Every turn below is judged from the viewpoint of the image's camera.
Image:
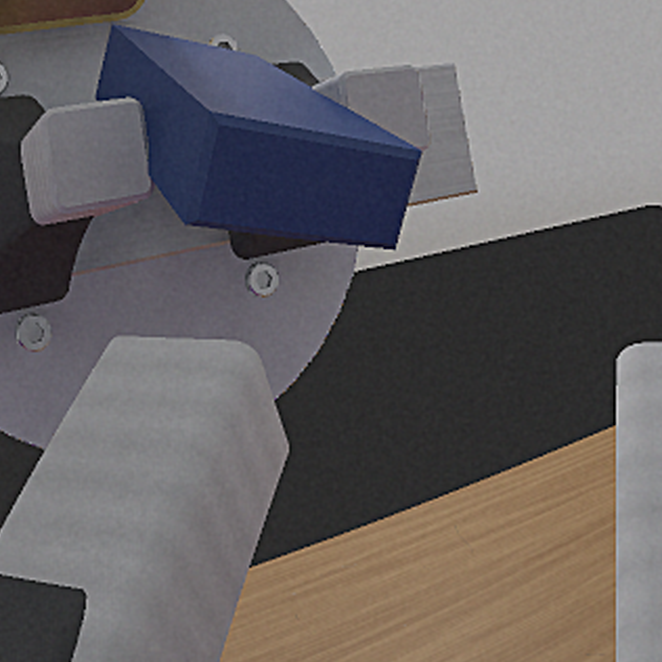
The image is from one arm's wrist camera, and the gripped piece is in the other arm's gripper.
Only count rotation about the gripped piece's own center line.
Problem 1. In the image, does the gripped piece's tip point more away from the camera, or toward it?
Toward
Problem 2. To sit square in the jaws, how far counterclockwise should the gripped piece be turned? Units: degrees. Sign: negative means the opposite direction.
16
